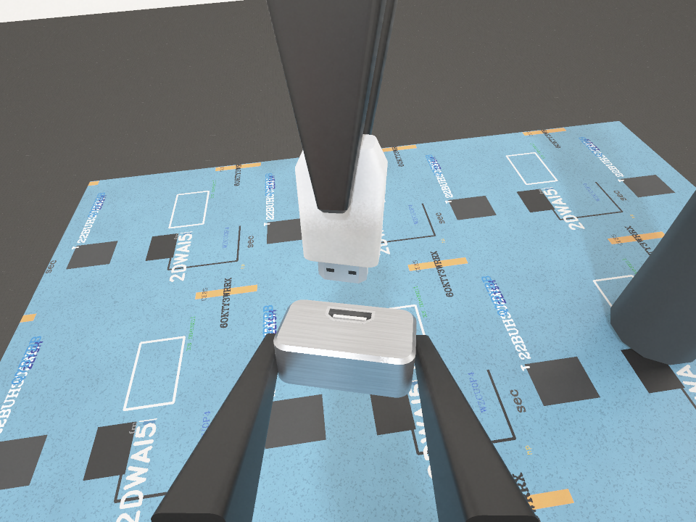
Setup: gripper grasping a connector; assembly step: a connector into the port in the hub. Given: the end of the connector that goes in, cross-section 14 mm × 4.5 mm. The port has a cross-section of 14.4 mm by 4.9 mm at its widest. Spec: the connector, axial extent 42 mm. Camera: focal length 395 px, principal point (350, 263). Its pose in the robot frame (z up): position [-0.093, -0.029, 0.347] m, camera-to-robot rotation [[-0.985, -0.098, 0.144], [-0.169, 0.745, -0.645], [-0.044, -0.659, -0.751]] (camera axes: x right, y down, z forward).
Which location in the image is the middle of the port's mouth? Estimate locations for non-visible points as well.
(349, 315)

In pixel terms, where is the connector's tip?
(342, 276)

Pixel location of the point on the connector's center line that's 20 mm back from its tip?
(342, 221)

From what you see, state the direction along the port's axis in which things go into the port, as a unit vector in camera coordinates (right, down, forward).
[0.00, 0.84, 0.55]

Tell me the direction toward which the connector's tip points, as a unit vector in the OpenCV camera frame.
[-0.01, 0.72, 0.69]

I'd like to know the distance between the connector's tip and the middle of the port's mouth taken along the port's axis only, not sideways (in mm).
21 mm

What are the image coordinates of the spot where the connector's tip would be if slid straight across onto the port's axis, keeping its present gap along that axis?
(349, 262)

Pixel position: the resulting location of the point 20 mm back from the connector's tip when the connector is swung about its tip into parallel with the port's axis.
(342, 213)

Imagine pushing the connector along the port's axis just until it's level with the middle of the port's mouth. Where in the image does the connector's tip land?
(343, 331)

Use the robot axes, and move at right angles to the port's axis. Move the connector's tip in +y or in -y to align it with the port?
-y

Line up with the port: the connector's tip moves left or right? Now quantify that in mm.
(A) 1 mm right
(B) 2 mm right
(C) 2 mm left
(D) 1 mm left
B

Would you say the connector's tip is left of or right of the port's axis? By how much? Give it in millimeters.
left, 2 mm

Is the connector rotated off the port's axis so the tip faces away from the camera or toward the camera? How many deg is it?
away, 11°

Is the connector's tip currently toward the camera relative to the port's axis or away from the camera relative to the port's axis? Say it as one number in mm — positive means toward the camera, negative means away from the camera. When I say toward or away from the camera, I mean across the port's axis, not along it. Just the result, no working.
8

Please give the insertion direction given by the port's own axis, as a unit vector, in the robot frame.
[0.00, 0.27, -0.96]

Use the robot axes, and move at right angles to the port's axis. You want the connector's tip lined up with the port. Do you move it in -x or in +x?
-x

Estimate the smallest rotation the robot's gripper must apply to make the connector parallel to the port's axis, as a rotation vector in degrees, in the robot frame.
[11, 2, 1]
